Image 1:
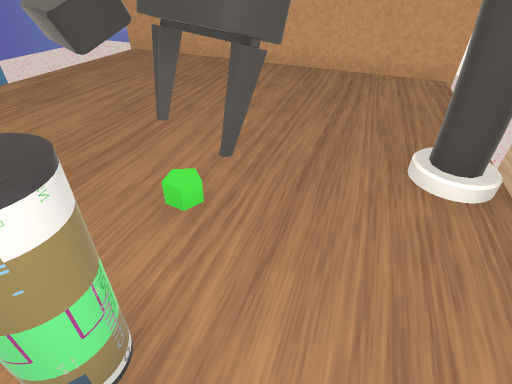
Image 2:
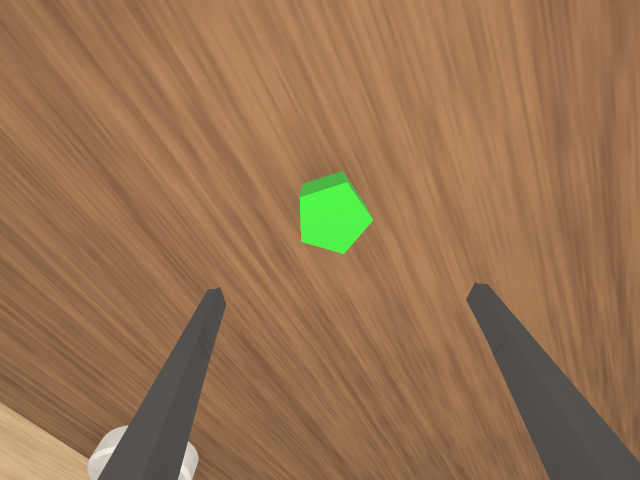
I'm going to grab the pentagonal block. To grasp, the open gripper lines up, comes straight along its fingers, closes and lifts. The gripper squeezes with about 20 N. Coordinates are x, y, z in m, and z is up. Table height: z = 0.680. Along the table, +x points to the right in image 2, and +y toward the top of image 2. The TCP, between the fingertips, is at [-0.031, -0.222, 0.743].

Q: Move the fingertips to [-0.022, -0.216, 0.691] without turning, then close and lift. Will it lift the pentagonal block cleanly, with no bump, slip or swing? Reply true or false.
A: true
